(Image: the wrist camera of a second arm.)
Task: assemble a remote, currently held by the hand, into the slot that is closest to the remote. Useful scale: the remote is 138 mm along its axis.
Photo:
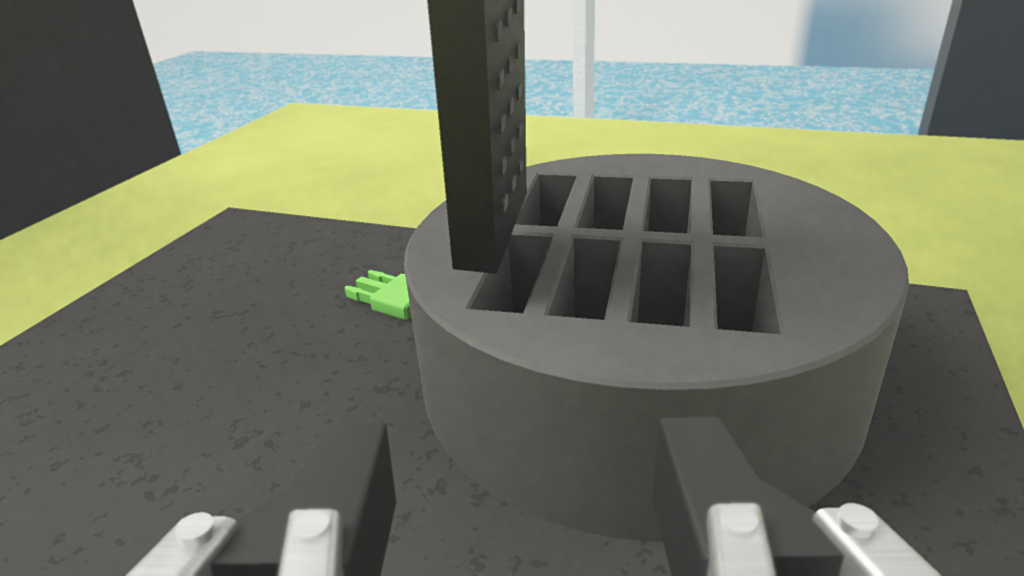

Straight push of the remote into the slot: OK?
Not yet. Tilt the remote's rear end 6.2° further from the camera, pivoting on its lower end. Move the remote 6.2 mm to the right and 1.5 mm nearer to the camera. Then guide it straight in.
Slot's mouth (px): [514, 267]
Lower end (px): [492, 230]
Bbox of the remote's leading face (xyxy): [456, 193, 524, 273]
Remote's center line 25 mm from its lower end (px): [489, 157]
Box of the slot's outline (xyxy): [468, 232, 553, 311]
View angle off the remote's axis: 57.9°
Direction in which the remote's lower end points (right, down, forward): [0.02, 0.80, 0.60]
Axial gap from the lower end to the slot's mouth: 13.2 mm
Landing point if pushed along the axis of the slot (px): [495, 266]
